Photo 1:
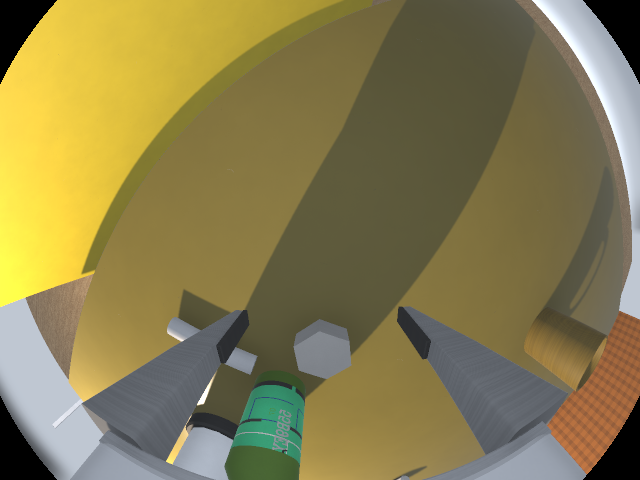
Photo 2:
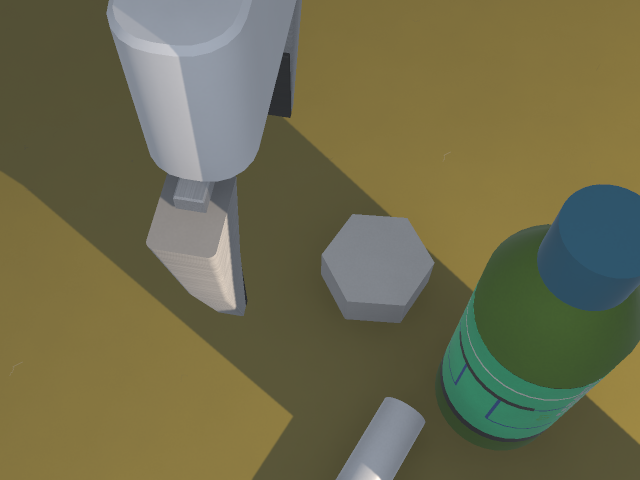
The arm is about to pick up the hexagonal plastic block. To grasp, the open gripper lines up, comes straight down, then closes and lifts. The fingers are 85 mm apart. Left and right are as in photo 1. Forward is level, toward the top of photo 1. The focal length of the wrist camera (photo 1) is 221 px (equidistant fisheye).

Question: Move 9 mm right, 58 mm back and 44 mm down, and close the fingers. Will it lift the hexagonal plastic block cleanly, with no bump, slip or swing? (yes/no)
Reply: yes

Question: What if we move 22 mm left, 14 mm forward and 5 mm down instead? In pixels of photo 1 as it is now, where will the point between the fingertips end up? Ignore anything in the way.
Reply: (284, 291)

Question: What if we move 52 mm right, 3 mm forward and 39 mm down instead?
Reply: (393, 288)
